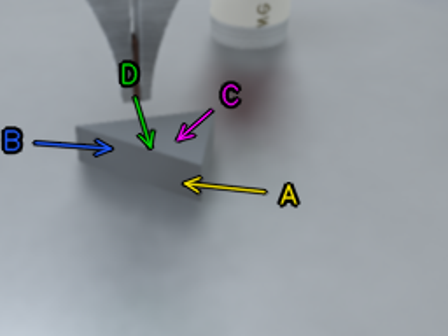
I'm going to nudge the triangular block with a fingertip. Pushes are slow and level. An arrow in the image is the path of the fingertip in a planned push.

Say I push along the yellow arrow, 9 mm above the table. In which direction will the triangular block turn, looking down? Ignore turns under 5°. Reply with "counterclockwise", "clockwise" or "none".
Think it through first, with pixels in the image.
The push goes from [264, 191] to [185, 183].
In the image, it goes mostly left.
The center of mass is at [163, 150].
The push's line passes below the center of mass.
Pushing left, below the center of mass, turns it clockwise.
Answer: clockwise
